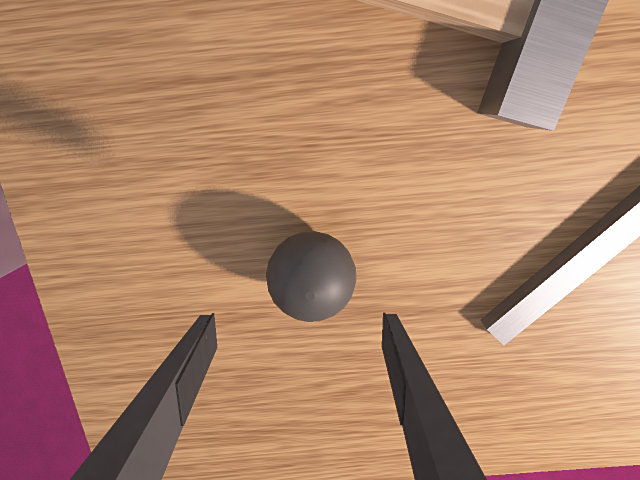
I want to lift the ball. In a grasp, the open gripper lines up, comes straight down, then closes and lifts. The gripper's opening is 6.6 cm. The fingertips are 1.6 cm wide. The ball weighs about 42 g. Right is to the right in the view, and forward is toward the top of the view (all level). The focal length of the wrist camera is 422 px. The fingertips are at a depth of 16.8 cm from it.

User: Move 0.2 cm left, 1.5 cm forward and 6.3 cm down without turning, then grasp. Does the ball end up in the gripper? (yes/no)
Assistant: no

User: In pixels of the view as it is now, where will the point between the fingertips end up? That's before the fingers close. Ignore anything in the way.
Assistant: [301, 244]
